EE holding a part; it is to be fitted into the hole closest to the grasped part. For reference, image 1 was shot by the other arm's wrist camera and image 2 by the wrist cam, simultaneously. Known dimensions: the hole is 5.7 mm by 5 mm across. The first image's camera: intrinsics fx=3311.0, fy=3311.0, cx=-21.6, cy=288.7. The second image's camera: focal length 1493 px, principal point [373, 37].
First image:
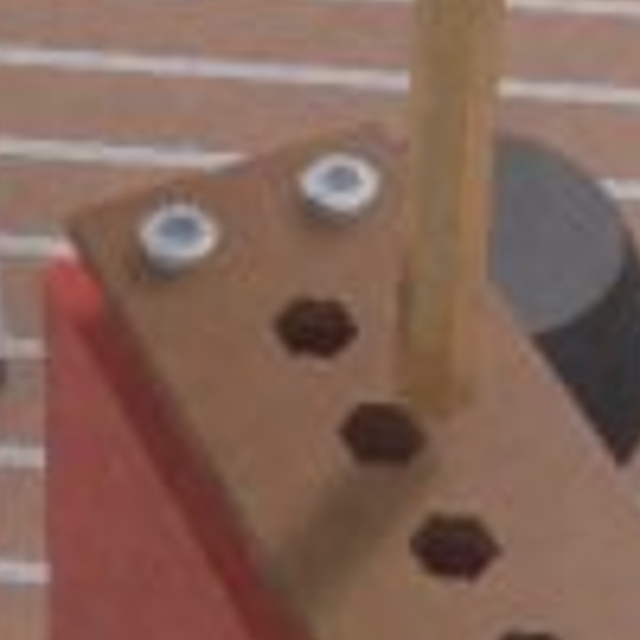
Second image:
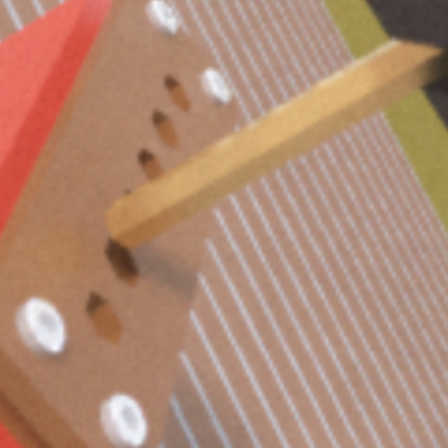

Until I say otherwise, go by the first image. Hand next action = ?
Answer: Swing the part's back end 2° right and 10° to the near side, pivoting on its tip. Twist it 9° counterclockwise, as seen from its back end. Move the part 2.9 mm left and 1.4 mm to the near side. Then slide it straight in.
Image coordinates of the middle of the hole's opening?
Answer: [382, 433]
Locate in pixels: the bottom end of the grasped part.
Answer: [433, 399]
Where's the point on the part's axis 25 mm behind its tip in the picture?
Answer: [455, 57]
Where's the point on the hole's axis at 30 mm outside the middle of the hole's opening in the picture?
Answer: [416, 83]
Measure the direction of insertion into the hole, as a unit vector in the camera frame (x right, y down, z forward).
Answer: [0.03, 0.68, 0.73]
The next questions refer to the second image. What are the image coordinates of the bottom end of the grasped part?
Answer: [120, 227]
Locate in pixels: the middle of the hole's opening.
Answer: [122, 262]
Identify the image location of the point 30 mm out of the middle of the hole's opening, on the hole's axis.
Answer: [376, 117]
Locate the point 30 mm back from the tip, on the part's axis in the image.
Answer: [359, 90]
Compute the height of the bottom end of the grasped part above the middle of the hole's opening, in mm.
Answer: 2.2 mm
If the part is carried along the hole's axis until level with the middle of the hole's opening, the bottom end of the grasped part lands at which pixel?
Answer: [103, 237]
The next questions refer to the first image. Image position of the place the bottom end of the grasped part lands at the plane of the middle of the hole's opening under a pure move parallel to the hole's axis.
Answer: [430, 422]
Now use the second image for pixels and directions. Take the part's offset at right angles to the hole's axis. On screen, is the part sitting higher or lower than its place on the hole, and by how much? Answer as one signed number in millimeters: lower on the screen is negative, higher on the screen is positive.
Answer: +3.1 mm
